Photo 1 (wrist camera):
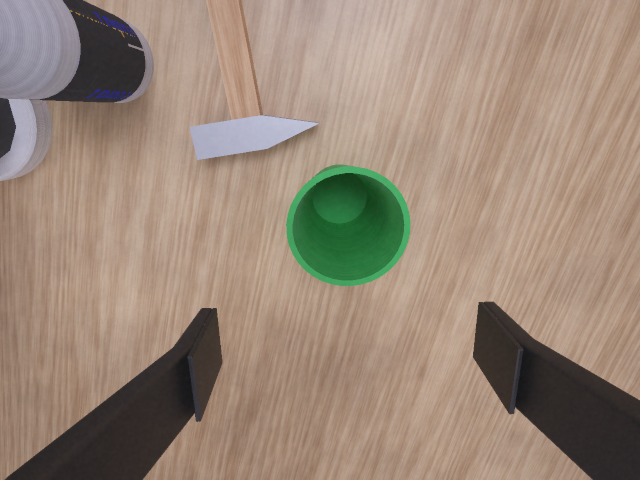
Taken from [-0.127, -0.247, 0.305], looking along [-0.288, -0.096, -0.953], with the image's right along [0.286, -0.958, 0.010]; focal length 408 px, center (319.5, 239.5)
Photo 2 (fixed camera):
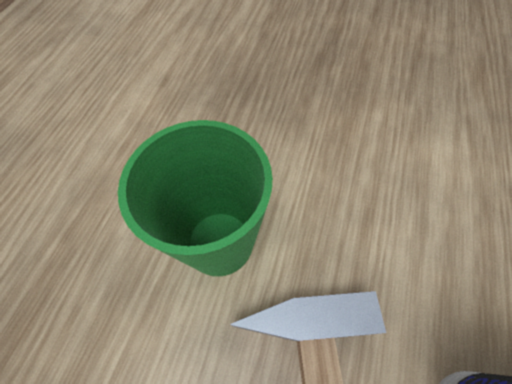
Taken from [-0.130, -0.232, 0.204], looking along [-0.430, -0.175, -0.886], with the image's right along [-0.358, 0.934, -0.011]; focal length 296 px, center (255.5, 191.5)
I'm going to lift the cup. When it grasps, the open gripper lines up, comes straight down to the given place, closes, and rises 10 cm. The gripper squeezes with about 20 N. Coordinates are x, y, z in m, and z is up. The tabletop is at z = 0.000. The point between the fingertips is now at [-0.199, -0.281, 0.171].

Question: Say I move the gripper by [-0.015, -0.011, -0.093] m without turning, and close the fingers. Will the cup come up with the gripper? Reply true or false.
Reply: false

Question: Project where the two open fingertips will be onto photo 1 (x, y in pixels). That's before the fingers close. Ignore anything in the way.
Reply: [267, 279] and [425, 276]

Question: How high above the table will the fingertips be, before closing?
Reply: 0.078 m

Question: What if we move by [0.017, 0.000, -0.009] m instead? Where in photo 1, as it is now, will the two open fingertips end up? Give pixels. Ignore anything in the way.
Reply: [235, 284] and [484, 278]

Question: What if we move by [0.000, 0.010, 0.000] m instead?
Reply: [192, 328] and [449, 322]

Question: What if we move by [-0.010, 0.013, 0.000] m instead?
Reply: [181, 350] and [433, 344]

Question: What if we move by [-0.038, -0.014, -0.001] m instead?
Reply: [234, 422] and [469, 416]
